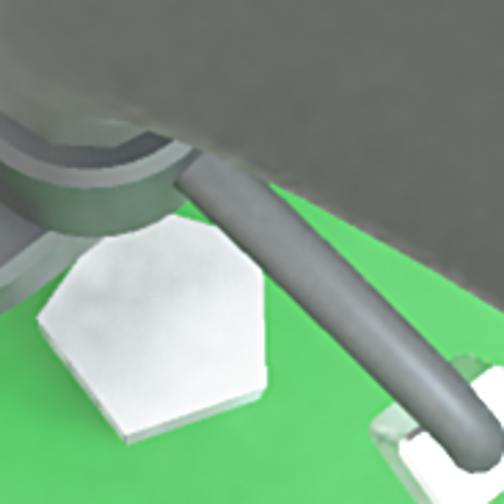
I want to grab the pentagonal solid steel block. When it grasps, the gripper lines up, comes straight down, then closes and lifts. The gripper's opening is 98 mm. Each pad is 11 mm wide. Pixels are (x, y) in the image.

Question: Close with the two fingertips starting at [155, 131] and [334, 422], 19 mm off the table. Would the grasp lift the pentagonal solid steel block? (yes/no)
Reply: no
